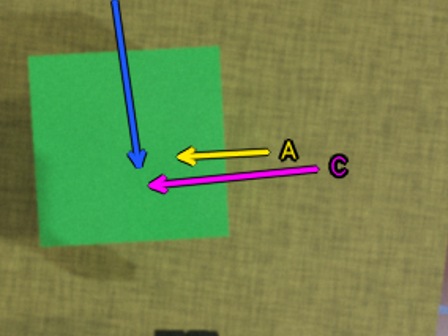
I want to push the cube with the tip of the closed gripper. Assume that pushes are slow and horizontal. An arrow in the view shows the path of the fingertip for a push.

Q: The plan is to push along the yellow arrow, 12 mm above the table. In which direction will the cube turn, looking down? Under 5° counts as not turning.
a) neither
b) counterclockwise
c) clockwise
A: a
